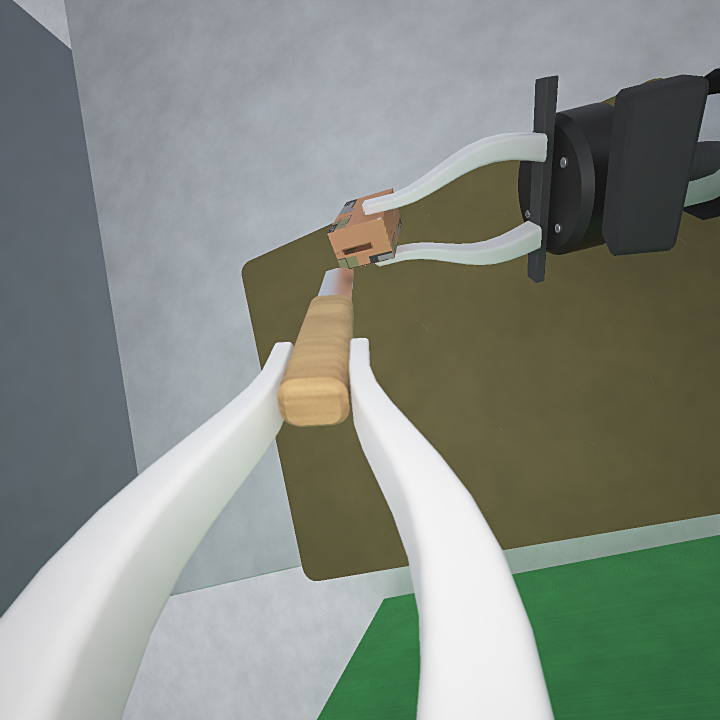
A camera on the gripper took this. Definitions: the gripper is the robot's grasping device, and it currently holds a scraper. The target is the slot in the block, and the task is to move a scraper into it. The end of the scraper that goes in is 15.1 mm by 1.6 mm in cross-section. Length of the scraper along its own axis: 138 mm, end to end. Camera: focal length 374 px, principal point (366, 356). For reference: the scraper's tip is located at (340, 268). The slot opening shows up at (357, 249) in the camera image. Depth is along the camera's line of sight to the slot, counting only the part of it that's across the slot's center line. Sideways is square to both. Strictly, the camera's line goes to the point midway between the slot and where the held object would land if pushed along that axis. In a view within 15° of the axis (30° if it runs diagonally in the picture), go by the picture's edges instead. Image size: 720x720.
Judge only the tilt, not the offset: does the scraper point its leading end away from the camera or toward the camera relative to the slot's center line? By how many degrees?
away, 14.4°
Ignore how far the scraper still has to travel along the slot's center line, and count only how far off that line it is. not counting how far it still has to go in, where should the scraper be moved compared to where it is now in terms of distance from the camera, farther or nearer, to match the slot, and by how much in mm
nearer, 12.1 mm
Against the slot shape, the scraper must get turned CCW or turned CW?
CCW
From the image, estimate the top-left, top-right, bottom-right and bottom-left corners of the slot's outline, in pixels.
(342, 250), (370, 243), (372, 248), (344, 256)
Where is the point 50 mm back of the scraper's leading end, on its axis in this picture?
(335, 295)
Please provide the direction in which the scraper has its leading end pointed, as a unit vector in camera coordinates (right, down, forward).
[-0.01, -0.45, 0.89]
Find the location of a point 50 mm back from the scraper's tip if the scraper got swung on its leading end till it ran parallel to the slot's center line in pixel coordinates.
(319, 315)
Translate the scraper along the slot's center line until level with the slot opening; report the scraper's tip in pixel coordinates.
(342, 264)
